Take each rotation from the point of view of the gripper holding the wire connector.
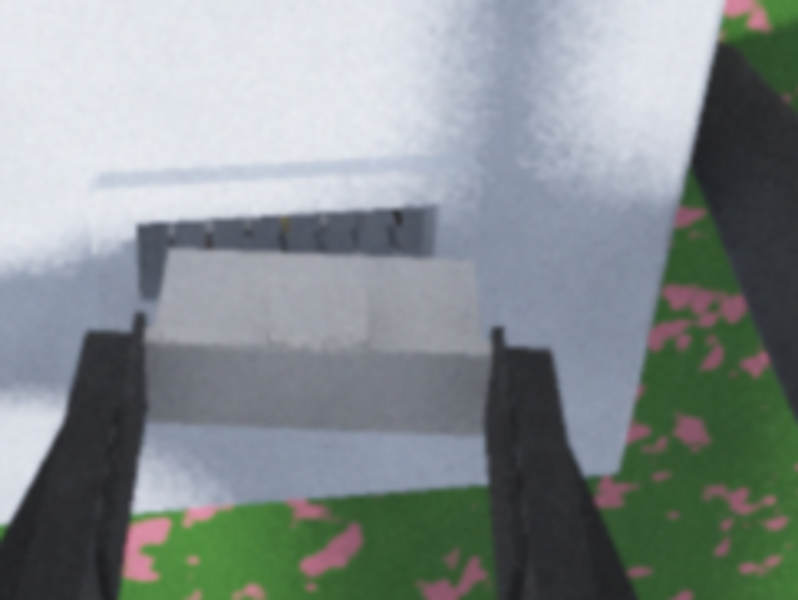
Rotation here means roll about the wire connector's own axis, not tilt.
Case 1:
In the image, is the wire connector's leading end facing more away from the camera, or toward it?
away
